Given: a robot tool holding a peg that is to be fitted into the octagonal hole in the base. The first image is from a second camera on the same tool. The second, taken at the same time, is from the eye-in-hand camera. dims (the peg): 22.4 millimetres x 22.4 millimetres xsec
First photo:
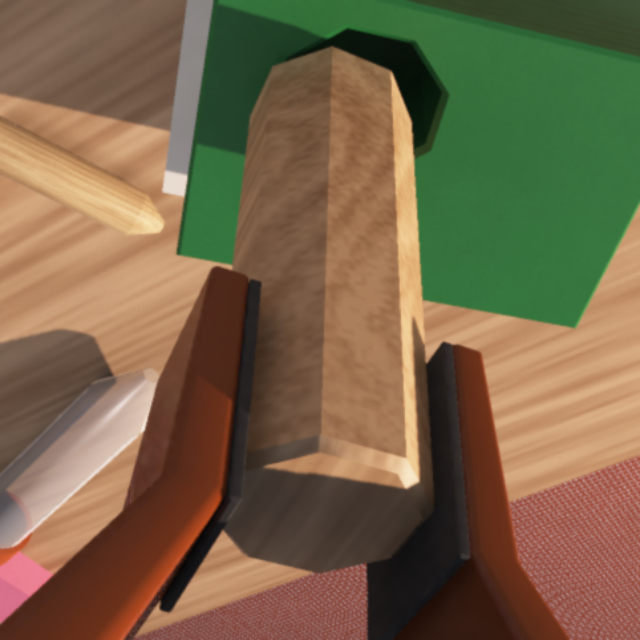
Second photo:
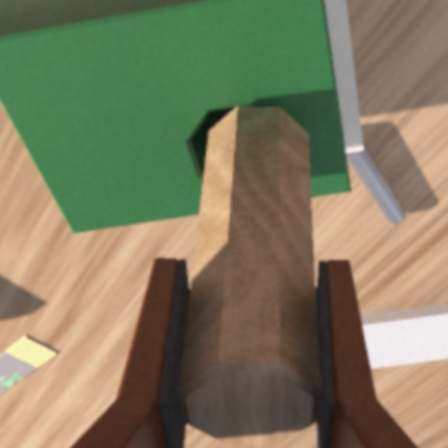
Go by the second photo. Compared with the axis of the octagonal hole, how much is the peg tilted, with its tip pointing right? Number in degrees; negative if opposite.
1

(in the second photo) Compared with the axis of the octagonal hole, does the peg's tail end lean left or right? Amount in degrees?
1° left

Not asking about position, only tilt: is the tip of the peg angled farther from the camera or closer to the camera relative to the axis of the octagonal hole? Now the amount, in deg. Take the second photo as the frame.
1° farther

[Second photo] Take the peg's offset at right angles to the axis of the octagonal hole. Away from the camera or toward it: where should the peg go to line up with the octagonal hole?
Away from it

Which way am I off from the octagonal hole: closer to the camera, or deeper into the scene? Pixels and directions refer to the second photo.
Closer to the camera.
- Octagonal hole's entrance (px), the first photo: [361, 106]
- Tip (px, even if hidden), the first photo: [331, 114]
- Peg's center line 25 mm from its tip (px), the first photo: [328, 219]
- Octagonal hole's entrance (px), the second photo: [243, 151]
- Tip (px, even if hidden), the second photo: [259, 146]
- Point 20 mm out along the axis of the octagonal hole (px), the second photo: [241, 206]
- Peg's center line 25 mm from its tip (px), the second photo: [256, 215]
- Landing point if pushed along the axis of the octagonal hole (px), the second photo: [259, 142]
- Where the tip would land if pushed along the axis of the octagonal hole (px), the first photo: [331, 109]

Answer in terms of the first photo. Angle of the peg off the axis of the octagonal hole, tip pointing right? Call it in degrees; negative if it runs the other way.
-1
